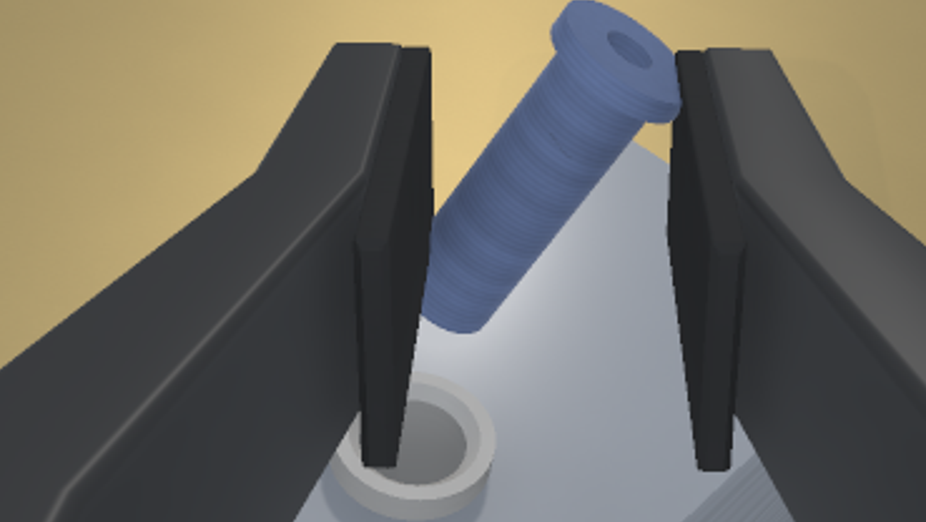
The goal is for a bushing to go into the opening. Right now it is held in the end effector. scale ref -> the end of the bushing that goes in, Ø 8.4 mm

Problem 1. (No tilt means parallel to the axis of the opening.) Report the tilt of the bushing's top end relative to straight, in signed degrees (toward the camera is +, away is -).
-4°
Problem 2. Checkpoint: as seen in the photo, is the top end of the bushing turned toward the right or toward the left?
right
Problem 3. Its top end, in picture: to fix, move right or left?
left
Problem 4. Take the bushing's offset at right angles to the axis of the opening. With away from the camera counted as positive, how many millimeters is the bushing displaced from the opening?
2.9 mm
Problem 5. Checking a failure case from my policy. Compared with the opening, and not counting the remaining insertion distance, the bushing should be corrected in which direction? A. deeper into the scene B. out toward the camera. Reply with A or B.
B
